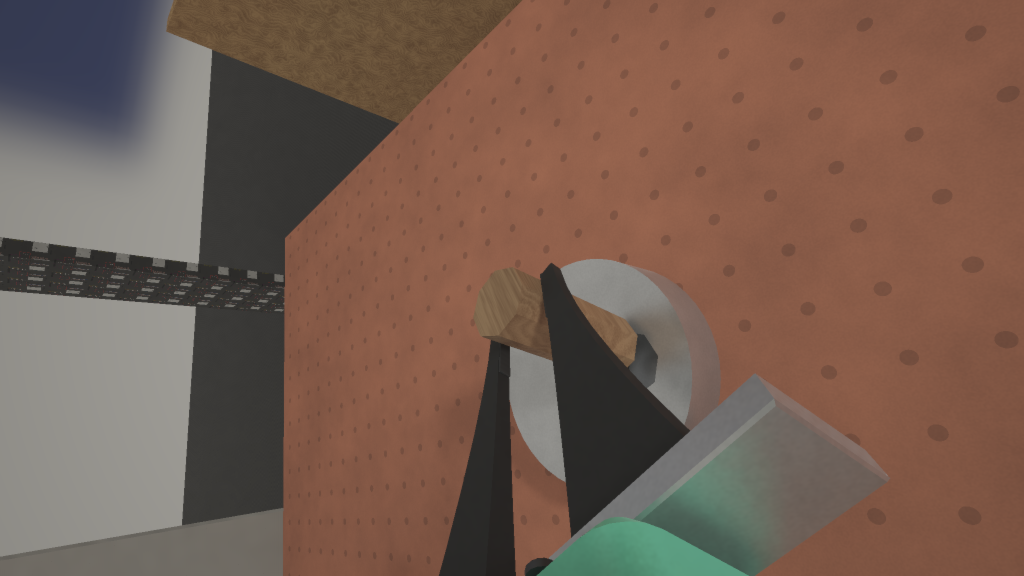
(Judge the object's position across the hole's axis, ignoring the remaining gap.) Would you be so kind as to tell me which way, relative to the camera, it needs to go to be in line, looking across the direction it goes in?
Toward the camera

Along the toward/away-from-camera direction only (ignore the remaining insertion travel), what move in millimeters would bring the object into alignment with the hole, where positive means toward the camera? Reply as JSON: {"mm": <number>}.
{"mm": 5.4}

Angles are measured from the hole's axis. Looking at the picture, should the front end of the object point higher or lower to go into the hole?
higher

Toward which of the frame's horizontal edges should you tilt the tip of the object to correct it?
Toward the top edge

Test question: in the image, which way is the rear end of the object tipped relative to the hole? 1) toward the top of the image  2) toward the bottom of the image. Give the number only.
1

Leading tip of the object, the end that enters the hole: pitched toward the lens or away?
Toward the lens

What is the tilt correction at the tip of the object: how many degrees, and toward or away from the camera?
5.1° away from the camera

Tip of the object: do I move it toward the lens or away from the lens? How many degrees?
Away from the lens, 5.1°

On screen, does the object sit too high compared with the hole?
Yes

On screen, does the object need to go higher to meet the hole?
No

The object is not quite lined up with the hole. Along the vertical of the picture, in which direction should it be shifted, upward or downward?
Downward
